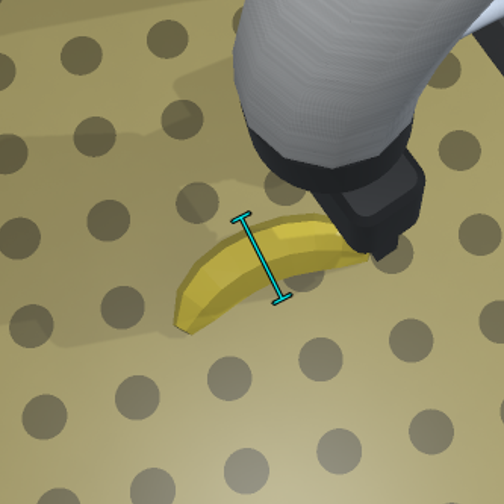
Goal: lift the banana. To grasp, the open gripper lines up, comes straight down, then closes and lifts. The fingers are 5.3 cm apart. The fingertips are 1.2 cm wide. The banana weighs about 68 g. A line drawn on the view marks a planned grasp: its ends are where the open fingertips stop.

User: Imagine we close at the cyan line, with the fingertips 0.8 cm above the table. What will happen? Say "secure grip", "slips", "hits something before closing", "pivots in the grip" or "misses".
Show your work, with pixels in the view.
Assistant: Open fingertips: (240, 217) and (282, 298)
Way in: clear.
The fingers overlap it by 2.2 cm from their tips.
Width at the pads: 3.4 cm
Once gripped, the pads press on it head-on.
Weight: about 68 g
Center of mass: (265, 261), 0.4 cm horizontally from the middle of where it's gripped
The pads can hold that.
Answer: secure grip
